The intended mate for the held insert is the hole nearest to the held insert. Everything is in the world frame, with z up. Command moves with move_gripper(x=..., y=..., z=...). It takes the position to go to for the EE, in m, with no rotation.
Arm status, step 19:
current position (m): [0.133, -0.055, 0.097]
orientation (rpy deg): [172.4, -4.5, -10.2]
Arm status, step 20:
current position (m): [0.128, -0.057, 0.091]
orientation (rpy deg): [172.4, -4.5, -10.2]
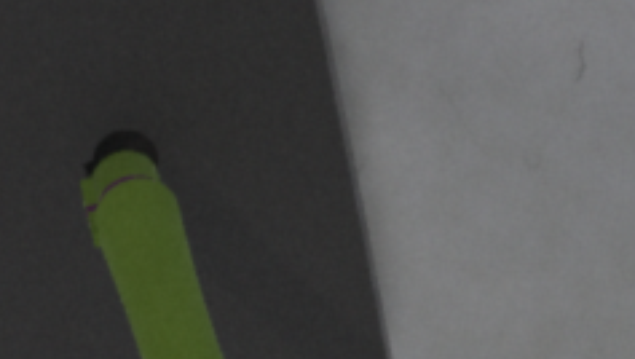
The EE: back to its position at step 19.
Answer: move_gripper(x=0.133, y=-0.055, z=0.097)
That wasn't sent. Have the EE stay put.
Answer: move_gripper(x=0.128, y=-0.057, z=0.091)
